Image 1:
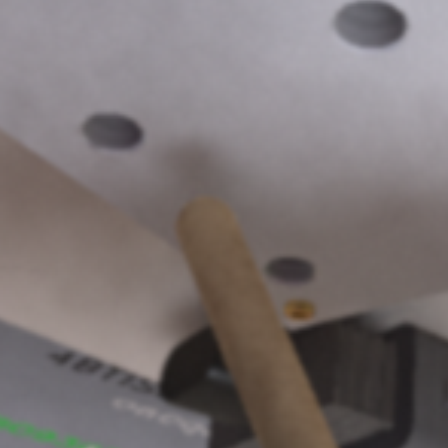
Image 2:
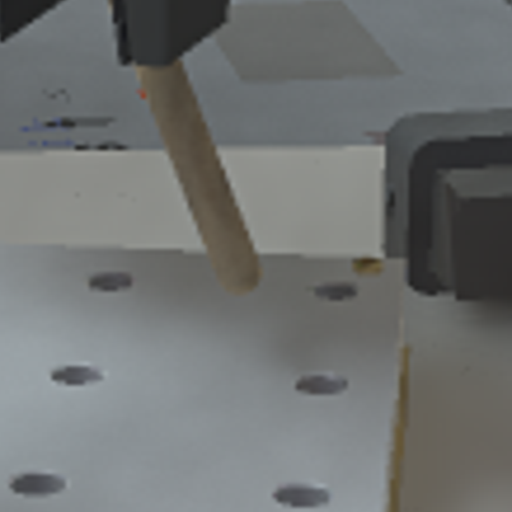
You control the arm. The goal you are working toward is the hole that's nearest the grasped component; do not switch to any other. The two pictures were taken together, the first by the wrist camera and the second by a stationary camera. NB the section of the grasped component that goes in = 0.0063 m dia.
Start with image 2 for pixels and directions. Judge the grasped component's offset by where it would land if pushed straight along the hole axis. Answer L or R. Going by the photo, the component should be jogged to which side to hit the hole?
R
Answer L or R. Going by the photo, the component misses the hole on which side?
L
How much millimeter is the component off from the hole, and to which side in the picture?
10.1 mm to the left
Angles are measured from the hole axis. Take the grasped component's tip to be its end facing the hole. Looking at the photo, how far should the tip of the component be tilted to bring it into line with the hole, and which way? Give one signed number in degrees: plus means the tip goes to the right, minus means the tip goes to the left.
-22°
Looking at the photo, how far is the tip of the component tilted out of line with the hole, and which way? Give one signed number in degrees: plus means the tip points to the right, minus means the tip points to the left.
22°
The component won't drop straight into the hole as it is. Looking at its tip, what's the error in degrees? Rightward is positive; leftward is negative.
+22°
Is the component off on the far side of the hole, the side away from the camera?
Yes
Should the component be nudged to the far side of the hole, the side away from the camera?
No
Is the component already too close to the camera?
No
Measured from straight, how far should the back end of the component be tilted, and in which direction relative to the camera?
12°, toward the camera
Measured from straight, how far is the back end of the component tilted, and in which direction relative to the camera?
12°, away from the camera
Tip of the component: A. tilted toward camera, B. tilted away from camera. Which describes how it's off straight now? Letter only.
A
